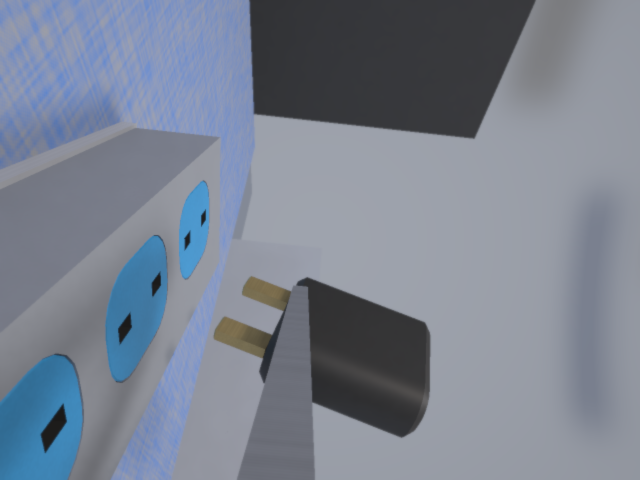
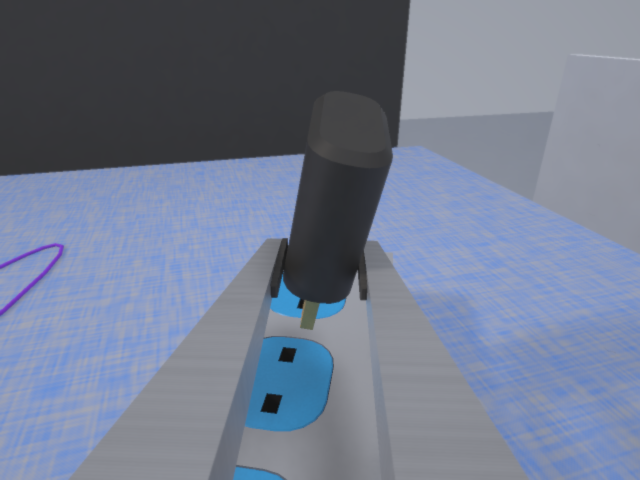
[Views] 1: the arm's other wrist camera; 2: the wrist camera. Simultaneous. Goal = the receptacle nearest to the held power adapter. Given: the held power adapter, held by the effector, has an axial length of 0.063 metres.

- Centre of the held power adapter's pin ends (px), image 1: [232, 304]
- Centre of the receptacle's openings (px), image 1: [142, 304]
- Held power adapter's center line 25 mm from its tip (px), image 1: [306, 333]
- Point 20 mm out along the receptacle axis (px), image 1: [214, 311]
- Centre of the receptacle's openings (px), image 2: [280, 377]
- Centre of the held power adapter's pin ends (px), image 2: [309, 297]
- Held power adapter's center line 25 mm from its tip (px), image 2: [323, 238]
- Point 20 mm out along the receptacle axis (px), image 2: [278, 328]
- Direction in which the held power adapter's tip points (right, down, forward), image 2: [-0.18, 0.77, 0.61]
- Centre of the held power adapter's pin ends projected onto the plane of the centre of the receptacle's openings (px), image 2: [309, 349]
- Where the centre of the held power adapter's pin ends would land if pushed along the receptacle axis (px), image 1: [161, 297]

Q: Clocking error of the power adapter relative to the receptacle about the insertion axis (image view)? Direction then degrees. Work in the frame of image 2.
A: CCW 7 deg

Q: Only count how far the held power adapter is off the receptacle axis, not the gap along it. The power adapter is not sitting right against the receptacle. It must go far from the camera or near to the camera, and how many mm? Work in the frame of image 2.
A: Near to the camera, by 12.8 mm.

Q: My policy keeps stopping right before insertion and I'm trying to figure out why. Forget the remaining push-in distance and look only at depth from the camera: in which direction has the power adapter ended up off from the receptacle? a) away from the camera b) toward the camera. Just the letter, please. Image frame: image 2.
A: a

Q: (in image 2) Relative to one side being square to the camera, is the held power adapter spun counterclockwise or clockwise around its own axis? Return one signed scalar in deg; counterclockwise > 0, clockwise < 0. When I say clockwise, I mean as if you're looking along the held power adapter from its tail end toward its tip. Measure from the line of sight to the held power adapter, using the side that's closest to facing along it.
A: 5

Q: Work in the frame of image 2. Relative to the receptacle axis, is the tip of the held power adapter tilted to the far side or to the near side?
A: Far side

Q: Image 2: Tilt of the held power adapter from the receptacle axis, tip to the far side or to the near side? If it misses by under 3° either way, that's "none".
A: Far side

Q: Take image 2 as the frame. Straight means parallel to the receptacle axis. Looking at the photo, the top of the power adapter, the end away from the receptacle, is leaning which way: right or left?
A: right

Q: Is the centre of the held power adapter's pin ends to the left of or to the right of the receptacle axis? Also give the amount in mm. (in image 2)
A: 10.2 mm right

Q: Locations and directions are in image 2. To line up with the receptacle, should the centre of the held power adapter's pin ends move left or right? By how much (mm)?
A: 10.2 mm left
